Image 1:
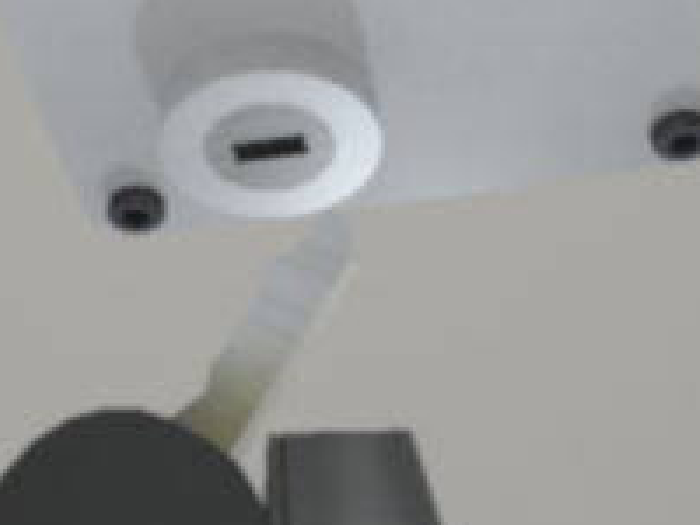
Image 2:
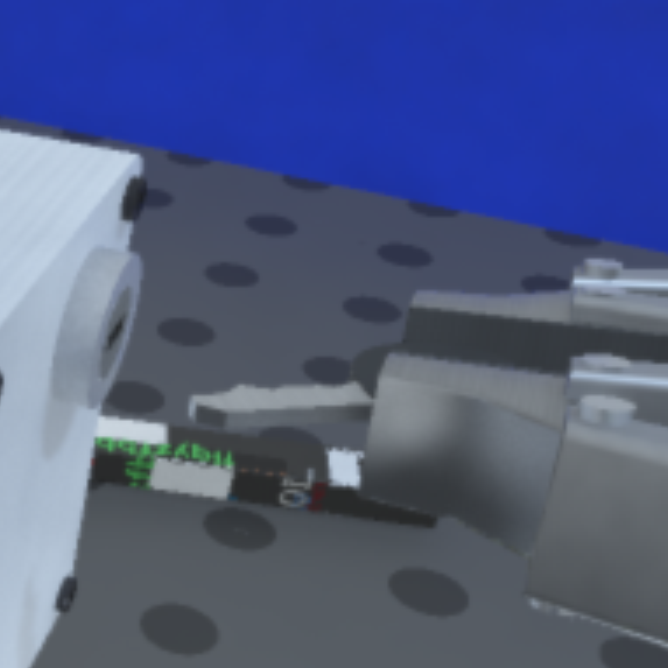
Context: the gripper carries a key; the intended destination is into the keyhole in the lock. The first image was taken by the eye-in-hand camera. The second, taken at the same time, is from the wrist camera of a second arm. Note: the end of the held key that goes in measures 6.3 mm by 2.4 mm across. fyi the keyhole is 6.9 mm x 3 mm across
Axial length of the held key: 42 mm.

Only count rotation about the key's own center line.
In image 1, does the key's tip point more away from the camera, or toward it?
Away
